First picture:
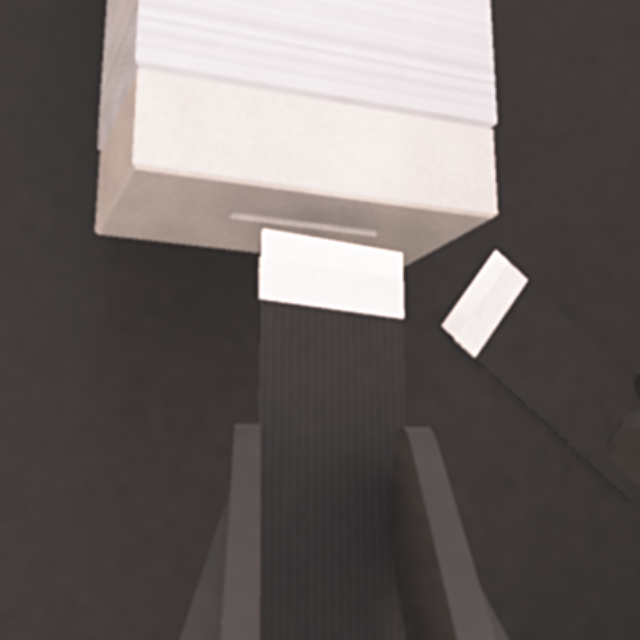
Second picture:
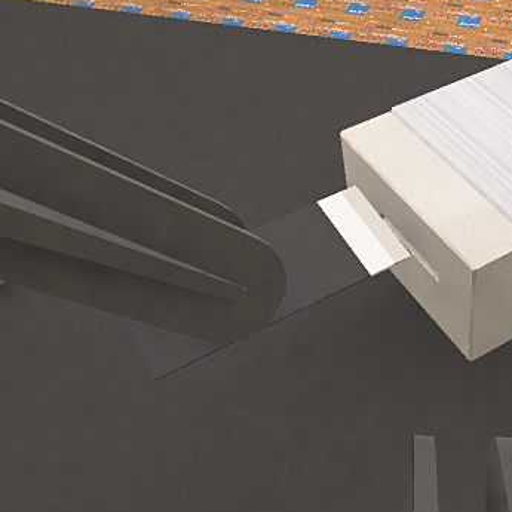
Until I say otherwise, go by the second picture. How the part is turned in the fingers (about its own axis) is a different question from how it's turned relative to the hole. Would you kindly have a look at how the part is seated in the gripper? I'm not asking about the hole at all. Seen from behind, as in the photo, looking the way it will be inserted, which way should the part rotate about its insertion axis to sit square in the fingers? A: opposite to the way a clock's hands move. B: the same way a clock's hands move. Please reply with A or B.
A
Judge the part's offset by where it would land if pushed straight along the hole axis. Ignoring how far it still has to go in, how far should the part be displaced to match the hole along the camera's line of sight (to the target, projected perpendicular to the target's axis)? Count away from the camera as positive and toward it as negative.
+8.0 mm
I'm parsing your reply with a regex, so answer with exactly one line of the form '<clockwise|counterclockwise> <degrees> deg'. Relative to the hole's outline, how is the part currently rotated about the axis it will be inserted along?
clockwise 8 deg
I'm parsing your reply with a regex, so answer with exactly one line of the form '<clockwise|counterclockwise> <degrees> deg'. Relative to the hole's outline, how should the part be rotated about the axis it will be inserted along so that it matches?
counterclockwise 8 deg
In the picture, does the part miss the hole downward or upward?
It misses upward in the picture.
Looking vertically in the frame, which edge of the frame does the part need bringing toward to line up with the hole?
The bottom edge
